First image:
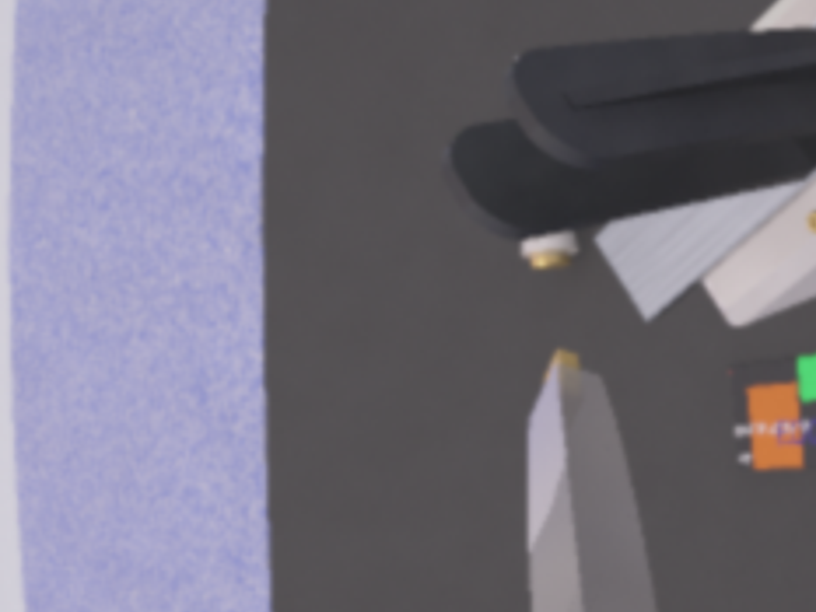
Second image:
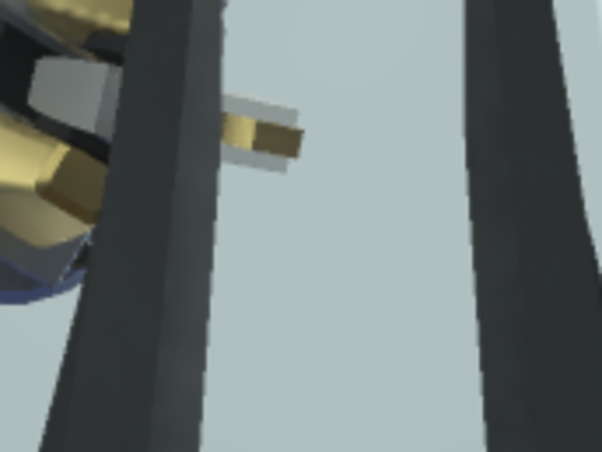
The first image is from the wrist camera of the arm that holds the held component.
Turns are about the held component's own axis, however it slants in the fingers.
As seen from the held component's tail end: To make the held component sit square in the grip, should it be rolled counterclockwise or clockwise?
counterclockwise
